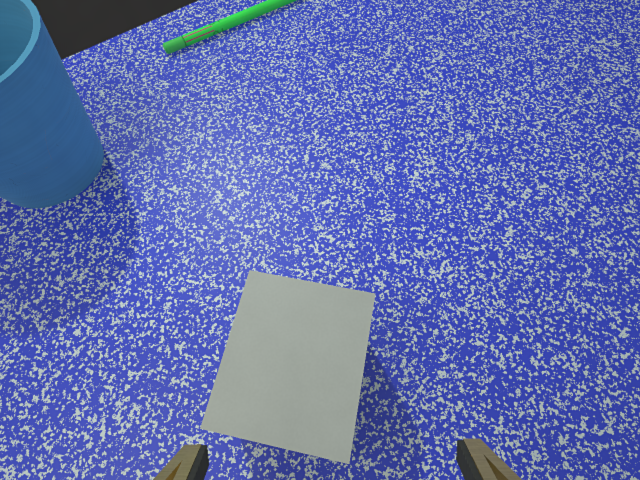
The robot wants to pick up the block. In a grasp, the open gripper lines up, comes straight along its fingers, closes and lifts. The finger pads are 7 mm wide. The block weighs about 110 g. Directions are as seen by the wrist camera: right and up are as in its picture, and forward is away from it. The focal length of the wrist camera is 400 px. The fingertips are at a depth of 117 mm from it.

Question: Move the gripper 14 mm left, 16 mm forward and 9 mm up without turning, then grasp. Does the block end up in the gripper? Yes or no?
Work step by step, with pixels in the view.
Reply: Open fingertips: (181, 401) and (398, 396)
Their height above the table: 43 mm
Way in: clear.
The fingers overlap it by 19 mm from their tips.
Width at the pads: 47 mm
Once gripped, the pads press on it about 5° from head-on.
Weight: about 110 g
Center of mass: (299, 370)
The pads can hold that.
Answer: Yes

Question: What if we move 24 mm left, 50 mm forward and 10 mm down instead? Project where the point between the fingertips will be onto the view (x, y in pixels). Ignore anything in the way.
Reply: (269, 411)

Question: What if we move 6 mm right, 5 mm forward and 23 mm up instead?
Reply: (352, 367)
